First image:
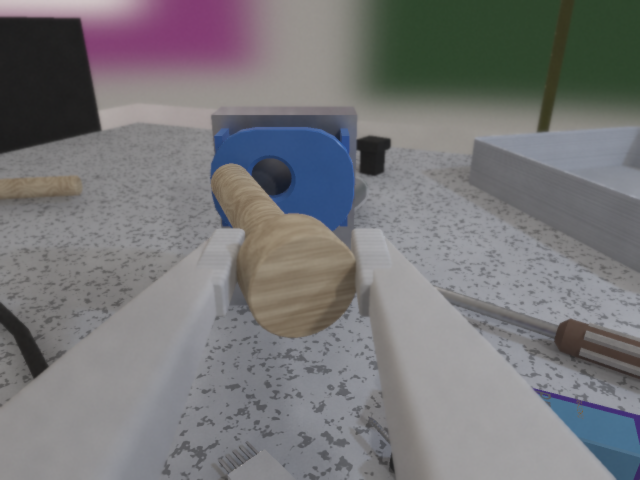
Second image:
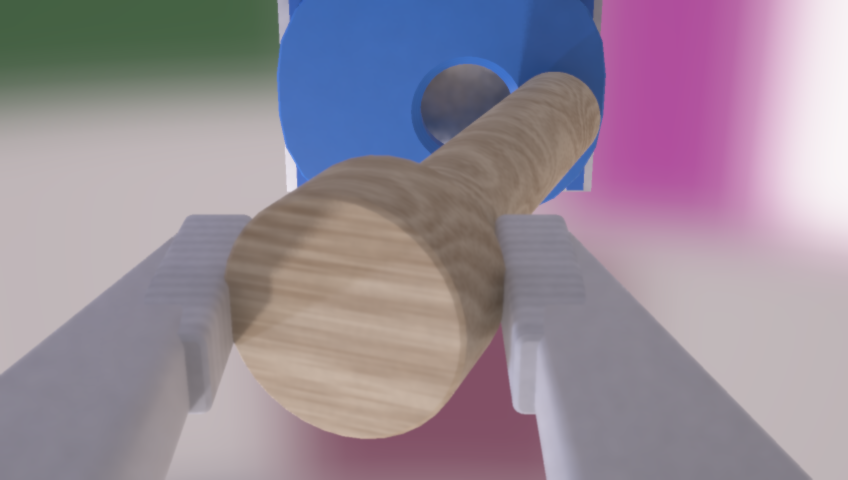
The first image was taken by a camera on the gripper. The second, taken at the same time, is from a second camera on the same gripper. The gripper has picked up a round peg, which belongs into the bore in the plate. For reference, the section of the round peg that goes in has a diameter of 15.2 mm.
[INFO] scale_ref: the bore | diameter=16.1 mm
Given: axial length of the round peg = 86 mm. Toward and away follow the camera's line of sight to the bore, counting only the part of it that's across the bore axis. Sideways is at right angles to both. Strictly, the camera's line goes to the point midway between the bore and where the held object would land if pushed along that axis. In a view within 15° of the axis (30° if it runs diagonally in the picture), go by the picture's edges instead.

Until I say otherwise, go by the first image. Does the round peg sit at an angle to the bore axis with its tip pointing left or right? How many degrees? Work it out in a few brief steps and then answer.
Tip at (230,182)
50 mm back along its center line: (264,230)
If it were straight, that would be at (200,234)
The difference has a component of 56.9 px right
At about 3.51 px/mm, that's 56.9 / 3.51 = 16.2 mm
Its rear end leans asin(16.2 / 50) = 19° that way, so its tip points left
=> 19° left

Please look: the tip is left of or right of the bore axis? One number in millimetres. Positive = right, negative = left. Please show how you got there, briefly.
Tip at (230,182), bore at (270,179)
Gap along the axis ≈ 2.4 mm
Pushed straight in, it lands at (231,180)
Its miss has a component of 35.7 px left
Scale that way ≈ 2.63 px/mm
Offset = 35.7 / 2.63 = 13.6 mm
=> -13.6

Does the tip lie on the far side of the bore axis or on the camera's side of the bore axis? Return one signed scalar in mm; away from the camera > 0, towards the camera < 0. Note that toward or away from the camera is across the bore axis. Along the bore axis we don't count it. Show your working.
The first image: tip at (230,182), bore at (270,179)
The second image: tip at (557,114), bore at (467,112)
Let g be the gap along the axis, d the offset away from the first image's camera, and s the offset to the right in the first image
s ≈ -13.6 mm
In the first image it looks 5.8 mm out along the axis: 0.31 g + 0.94 d + 0.11 s = 5.8
In the second image it looks 2.7 mm out along the axis: 0.26 g - 0.79 d - 0.56 s = 2.7
Solving: g = 2.3 mm, d = 7.0 mm
=> 7.0
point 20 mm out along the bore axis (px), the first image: (265,196)
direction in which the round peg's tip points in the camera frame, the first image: [-0.36, -0.38, 0.85]
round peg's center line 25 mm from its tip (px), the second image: (515,154)
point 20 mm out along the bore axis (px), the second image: (472,145)
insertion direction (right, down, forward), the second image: [0.00, -0.37, 0.93]
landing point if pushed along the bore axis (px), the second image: (556,110)
